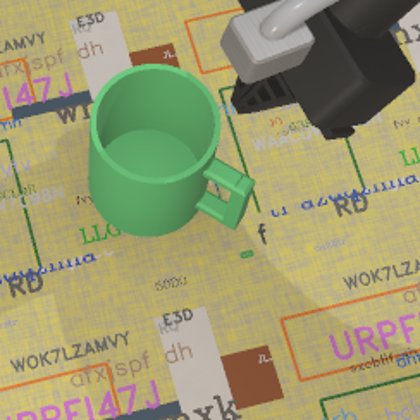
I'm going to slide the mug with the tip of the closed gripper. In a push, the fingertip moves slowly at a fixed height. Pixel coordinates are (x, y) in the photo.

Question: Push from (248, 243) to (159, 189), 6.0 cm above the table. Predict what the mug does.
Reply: It slides, and turns clockwise by about 5° (seen from above).
